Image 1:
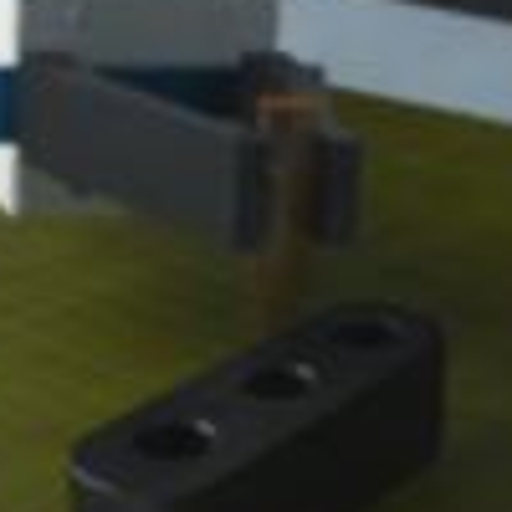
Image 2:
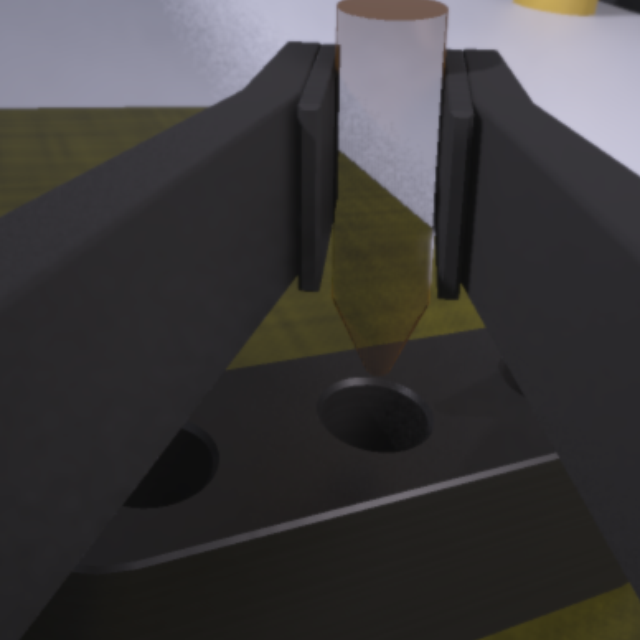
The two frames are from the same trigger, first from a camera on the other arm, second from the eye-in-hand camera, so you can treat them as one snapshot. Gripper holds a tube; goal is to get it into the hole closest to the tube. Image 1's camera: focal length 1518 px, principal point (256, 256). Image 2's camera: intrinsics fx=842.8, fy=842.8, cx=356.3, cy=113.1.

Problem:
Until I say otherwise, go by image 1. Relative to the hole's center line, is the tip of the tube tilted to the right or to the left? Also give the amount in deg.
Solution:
4 degrees left
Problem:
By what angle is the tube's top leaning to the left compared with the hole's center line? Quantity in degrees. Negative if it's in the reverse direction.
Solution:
-4
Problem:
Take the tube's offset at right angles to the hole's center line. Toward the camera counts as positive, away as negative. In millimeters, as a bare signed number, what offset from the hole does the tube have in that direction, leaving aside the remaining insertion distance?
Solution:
-2.5
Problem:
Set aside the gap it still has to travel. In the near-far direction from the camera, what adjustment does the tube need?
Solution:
Move it nearer the camera.
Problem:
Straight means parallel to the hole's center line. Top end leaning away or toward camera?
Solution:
away
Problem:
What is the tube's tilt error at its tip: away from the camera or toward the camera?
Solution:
The tip is off by 6° toward the camera.
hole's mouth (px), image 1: (277, 381)
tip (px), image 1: (276, 338)
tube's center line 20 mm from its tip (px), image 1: (282, 241)
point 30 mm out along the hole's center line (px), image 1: (276, 240)
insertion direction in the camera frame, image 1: [0.01, 0.93, 0.37]
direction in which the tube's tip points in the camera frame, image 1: [-0.05, 0.96, 0.27]
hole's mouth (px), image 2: (375, 412)
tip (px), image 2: (377, 368)
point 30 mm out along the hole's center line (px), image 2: (407, 206)
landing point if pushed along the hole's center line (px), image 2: (369, 423)
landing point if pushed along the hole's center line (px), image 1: (276, 376)
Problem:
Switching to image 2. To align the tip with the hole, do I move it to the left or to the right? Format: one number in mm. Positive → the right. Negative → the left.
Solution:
+0.6
